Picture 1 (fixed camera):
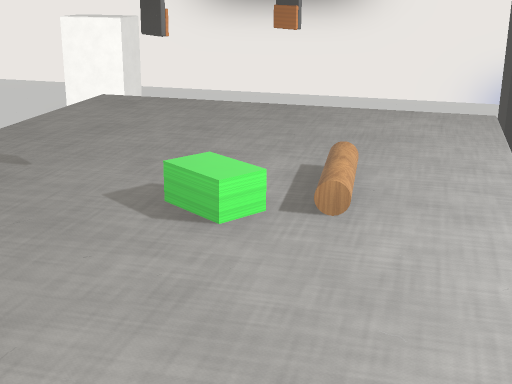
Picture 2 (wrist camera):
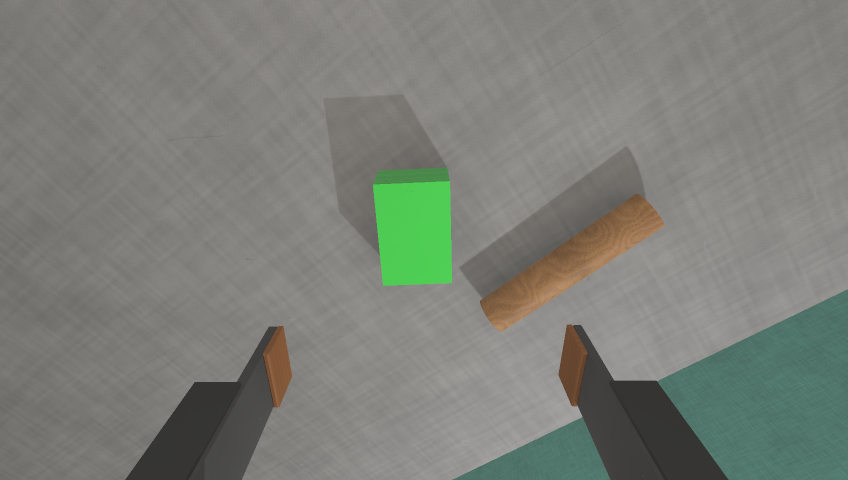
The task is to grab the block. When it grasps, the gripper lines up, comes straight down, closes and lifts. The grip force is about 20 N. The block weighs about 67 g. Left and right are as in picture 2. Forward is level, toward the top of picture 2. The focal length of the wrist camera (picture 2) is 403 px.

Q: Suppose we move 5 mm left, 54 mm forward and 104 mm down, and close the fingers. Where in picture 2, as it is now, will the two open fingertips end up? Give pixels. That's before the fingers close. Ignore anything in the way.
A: (324, 146) and (507, 145)

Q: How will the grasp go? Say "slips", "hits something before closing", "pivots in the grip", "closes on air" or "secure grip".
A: closes on air
